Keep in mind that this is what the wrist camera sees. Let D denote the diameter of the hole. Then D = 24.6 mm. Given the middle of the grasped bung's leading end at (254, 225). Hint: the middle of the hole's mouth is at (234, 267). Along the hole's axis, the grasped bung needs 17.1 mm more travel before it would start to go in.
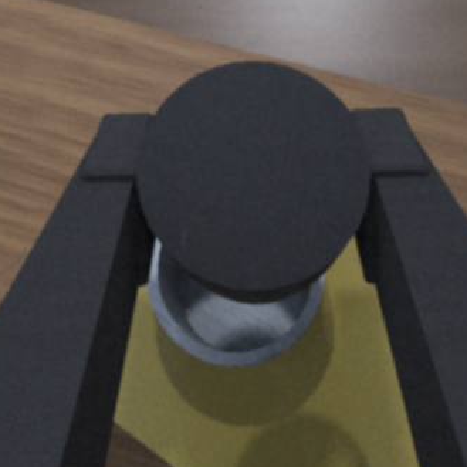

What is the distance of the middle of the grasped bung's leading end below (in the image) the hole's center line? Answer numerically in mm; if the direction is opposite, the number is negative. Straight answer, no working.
-3.8
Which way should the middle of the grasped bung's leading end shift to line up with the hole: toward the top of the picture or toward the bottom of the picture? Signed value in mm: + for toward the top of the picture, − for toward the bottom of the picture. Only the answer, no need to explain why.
-3.8
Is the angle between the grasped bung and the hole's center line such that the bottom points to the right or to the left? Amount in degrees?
left, 2.1°
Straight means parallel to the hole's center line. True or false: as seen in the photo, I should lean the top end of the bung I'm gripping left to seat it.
True
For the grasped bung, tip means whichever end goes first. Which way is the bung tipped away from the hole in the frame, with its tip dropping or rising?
dropping
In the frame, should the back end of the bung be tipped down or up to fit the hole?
down
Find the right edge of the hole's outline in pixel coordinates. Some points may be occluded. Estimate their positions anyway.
(312, 266)
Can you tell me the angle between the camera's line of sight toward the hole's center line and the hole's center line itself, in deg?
7.2°
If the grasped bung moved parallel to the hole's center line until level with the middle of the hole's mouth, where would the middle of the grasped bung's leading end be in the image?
(259, 242)
